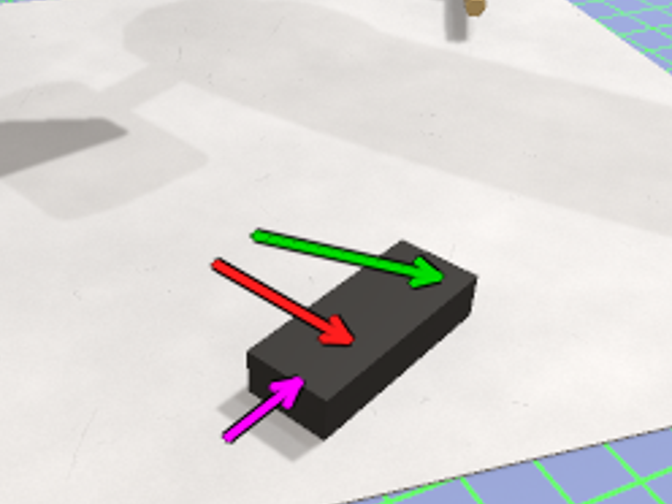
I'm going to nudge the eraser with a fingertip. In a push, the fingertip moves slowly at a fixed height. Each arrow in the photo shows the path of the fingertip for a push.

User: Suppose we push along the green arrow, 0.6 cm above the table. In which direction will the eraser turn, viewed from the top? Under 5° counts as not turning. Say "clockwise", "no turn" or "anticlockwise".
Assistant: clockwise

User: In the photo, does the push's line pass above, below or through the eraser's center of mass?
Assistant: Above it

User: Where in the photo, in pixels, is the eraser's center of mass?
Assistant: (366, 331)

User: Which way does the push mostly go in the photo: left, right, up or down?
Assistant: right

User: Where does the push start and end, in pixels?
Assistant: From (256, 235) to (437, 276)
